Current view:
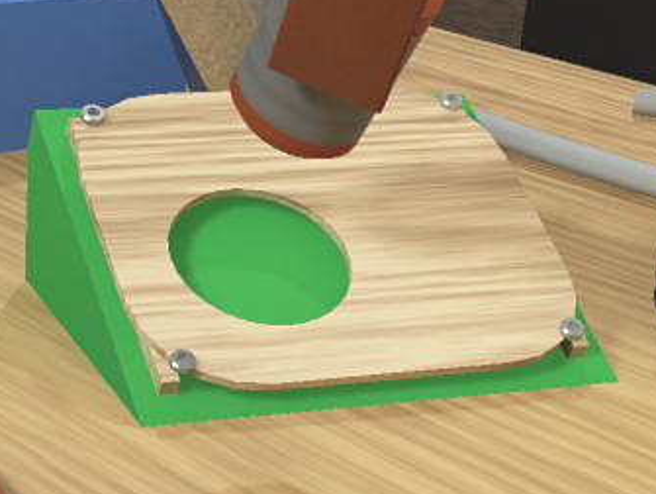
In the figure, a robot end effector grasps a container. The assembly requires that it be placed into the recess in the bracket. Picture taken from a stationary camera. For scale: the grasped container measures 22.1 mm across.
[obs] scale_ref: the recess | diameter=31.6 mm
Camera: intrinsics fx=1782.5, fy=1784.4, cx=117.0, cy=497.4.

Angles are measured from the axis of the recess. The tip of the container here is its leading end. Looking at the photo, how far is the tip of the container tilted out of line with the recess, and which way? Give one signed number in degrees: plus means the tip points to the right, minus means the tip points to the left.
-9°

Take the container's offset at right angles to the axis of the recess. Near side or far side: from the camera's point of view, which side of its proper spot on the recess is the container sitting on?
Far side

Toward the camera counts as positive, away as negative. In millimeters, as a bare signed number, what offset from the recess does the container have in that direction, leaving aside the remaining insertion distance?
-2.6

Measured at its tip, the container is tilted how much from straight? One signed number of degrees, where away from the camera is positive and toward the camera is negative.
-4°

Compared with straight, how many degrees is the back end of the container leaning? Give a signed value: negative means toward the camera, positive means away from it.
+4°

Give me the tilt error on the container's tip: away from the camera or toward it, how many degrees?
Toward the camera, 4°

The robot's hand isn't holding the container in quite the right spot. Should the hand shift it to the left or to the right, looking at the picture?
It should shift it to the right.

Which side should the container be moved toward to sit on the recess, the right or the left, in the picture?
right

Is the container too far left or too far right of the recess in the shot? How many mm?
Left, 2.6 mm
